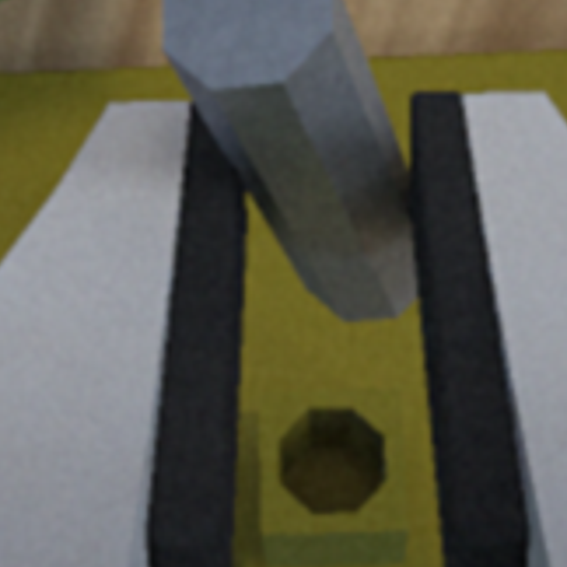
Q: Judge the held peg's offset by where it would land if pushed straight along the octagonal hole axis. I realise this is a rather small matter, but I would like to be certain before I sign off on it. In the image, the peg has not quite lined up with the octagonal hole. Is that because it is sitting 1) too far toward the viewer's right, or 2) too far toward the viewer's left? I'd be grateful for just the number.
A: 1
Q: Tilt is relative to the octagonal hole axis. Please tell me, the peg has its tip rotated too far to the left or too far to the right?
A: Too far to the right.
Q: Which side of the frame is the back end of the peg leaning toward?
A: Left
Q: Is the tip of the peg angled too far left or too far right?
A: Too far right
